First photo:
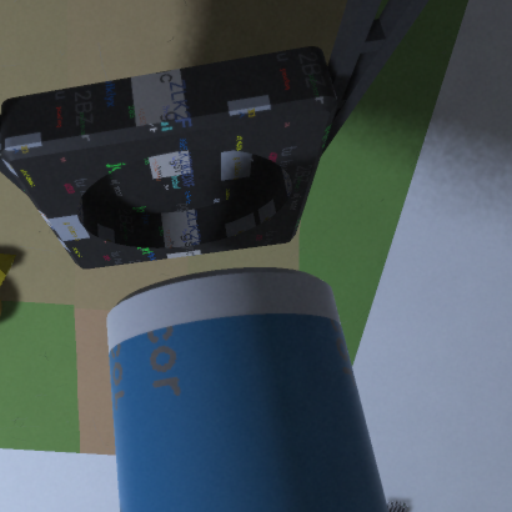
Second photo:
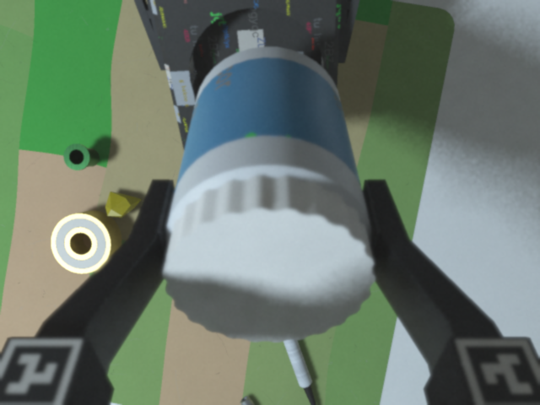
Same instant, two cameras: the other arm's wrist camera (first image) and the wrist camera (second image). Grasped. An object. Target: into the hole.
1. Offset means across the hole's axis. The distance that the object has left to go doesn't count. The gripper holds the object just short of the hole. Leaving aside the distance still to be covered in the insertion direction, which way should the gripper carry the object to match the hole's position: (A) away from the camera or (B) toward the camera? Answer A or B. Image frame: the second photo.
B

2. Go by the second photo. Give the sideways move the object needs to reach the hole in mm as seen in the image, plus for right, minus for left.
-5 mm

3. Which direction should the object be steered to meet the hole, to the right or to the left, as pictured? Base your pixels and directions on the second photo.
It should be steered to the left.
